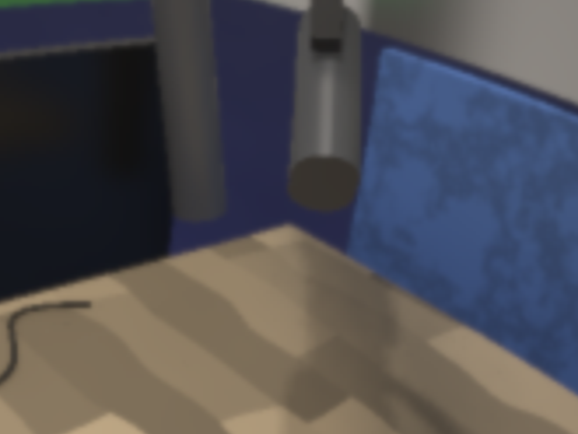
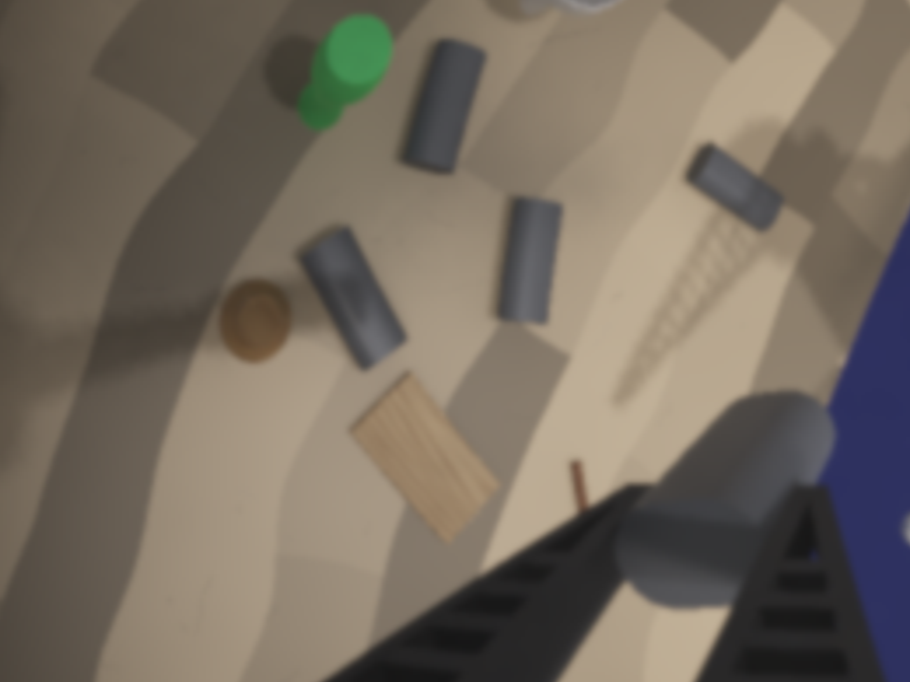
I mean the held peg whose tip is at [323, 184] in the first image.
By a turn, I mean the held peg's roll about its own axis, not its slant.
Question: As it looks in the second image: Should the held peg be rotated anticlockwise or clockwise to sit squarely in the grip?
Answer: Clockwise
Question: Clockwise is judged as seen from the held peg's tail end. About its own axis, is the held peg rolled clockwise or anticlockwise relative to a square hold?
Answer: Anticlockwise
